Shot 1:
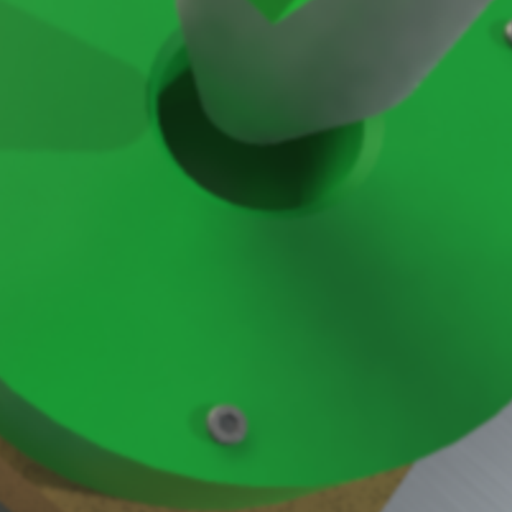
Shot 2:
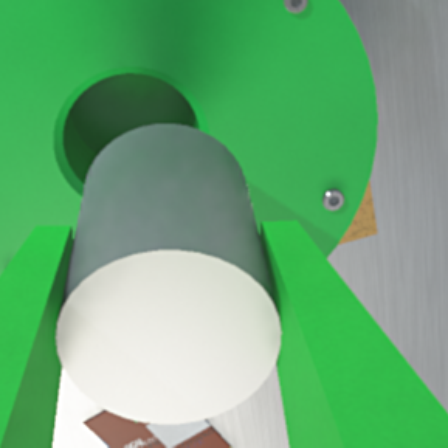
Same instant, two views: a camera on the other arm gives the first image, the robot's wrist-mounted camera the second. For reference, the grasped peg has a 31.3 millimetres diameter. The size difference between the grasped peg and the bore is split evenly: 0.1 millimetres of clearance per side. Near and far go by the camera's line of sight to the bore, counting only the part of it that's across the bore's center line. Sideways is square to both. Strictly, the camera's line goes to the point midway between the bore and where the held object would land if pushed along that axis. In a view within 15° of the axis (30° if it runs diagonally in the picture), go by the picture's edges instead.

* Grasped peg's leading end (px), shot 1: (254, 95)
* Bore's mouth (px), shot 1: (265, 106)
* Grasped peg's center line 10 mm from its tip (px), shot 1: (280, 51)
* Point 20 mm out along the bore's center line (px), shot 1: (319, 30)
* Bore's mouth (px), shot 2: (131, 142)
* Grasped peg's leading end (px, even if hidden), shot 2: (165, 159)
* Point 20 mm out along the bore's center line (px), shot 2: (132, 176)
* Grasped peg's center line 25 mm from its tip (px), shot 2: (166, 215)
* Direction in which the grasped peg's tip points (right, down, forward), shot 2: [0.00, -0.26, 0.97]
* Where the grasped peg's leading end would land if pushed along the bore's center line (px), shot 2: (162, 142)
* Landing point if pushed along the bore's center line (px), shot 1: (229, 131)
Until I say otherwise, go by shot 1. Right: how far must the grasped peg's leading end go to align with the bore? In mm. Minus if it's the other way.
2.2
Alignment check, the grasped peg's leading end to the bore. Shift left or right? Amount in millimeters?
2.2 mm right
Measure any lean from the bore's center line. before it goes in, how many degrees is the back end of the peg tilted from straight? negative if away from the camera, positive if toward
-3°
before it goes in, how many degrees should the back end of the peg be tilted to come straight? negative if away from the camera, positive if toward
+3°
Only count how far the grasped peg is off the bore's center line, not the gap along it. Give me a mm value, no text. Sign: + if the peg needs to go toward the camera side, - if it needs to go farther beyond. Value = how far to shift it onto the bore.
-6.7
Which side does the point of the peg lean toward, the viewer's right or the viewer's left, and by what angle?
The viewer's right, 2°
